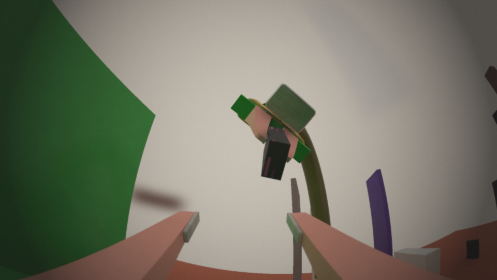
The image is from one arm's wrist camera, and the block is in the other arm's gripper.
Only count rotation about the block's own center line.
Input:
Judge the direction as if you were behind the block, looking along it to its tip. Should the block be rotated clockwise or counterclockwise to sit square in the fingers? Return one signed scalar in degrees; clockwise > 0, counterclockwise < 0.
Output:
-26

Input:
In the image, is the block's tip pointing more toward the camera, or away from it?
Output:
Toward
